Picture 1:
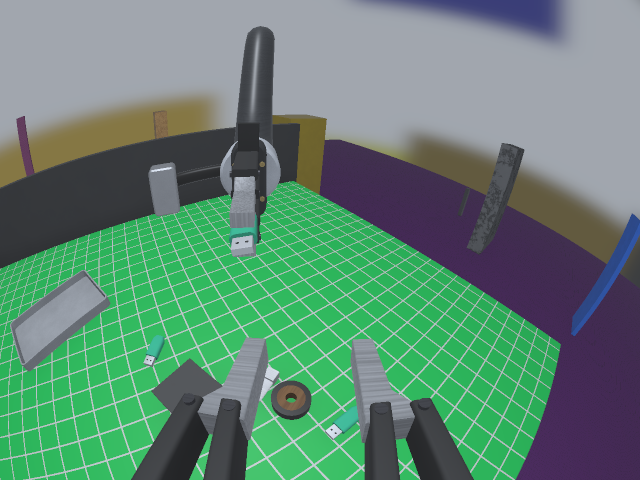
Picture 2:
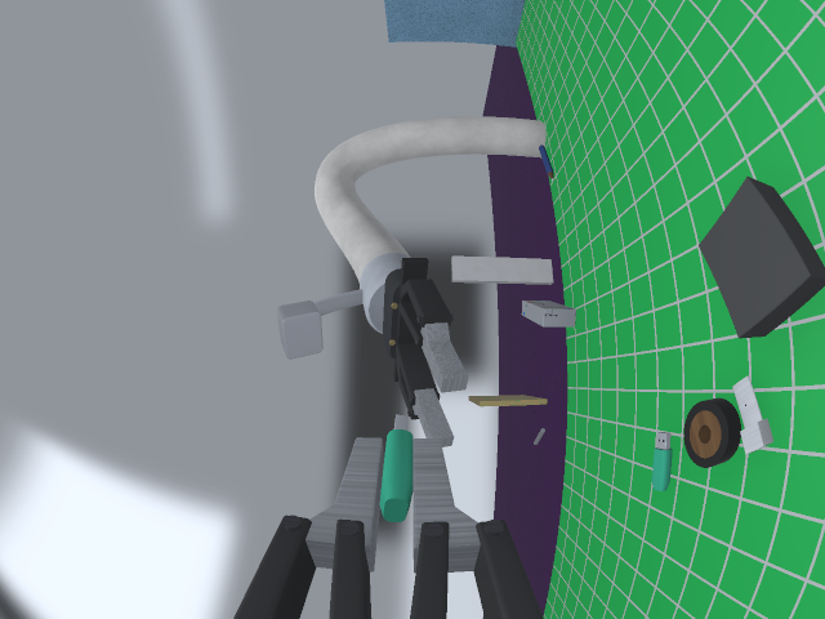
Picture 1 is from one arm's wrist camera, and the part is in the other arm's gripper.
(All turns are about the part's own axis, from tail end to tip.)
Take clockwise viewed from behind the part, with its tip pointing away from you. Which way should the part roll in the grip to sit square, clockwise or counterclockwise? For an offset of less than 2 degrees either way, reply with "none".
Counterclockwise
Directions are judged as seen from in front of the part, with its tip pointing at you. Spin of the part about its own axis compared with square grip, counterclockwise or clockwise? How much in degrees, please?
Counterclockwise, 8 degrees
